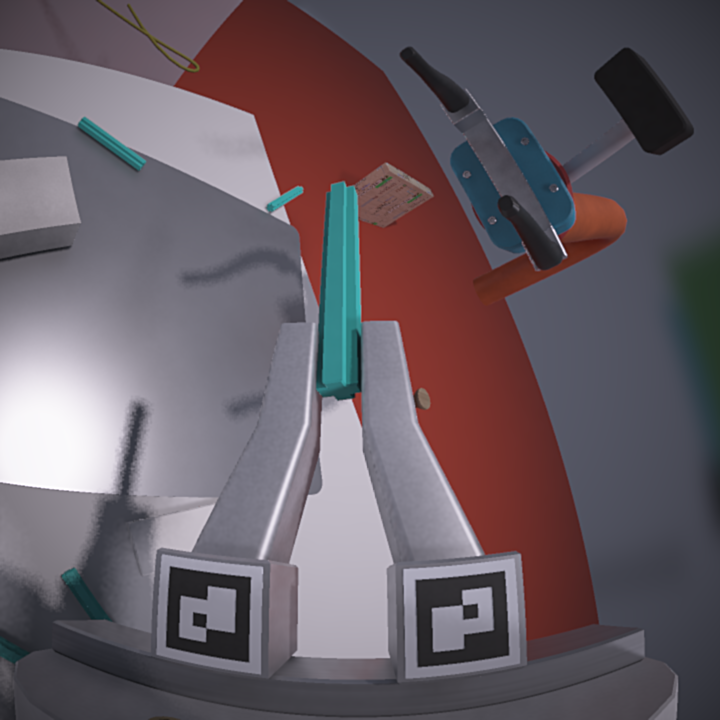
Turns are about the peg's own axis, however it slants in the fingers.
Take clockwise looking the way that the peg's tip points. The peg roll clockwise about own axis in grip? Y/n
No
